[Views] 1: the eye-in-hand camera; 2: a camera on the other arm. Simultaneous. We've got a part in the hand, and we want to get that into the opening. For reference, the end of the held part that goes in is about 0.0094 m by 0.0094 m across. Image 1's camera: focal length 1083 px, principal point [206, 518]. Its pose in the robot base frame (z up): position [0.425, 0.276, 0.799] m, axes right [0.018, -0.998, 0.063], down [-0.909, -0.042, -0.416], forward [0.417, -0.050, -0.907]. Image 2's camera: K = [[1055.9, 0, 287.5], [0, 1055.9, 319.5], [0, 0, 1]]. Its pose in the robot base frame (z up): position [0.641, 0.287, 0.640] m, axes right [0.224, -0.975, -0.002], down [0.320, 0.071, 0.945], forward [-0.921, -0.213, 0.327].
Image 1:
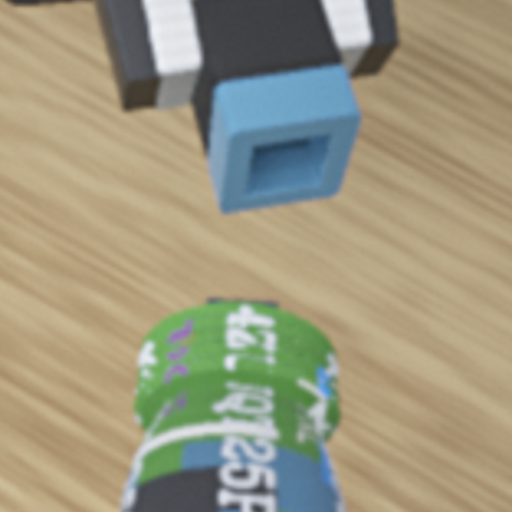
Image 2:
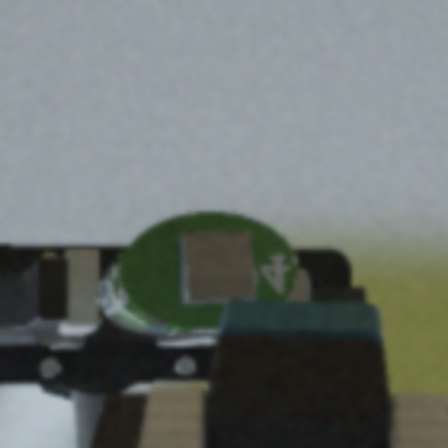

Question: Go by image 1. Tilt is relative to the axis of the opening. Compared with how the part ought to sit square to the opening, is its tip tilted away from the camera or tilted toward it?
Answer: Away from the camera
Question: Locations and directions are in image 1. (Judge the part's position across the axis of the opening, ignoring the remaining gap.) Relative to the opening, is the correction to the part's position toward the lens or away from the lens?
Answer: Toward the lens
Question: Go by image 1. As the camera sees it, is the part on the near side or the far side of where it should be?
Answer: the far side
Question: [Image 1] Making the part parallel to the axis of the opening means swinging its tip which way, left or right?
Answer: Left
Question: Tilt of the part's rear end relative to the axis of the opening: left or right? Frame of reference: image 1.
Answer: Left
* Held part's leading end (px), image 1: [240, 328]
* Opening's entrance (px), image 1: [287, 166]
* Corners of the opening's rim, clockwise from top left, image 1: [253, 146], [332, 134], [319, 184], [245, 196]
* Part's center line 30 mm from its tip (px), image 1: [234, 480]
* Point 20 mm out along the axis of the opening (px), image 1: [326, 295]
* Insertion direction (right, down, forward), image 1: [-0.23, -0.93, 0.30]
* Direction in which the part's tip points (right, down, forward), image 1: [0.04, -0.69, 0.72]
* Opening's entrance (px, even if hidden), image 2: [300, 371]
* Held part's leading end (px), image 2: [219, 265]
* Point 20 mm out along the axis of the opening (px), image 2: [302, 301]
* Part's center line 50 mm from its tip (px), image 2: [165, 293]
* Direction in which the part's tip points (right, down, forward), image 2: [0.26, -0.05, -0.97]
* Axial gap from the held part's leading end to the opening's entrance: 20 mm
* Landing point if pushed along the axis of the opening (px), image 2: [204, 330]
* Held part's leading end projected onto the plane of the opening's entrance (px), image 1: [205, 200]
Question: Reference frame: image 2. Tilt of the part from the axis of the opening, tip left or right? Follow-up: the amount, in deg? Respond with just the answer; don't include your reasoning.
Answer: Right, 13 degrees
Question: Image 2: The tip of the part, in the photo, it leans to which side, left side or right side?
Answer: right
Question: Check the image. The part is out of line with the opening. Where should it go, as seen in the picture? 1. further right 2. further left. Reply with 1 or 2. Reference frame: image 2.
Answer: 1
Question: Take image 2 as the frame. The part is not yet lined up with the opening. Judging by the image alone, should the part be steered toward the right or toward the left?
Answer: Toward the right
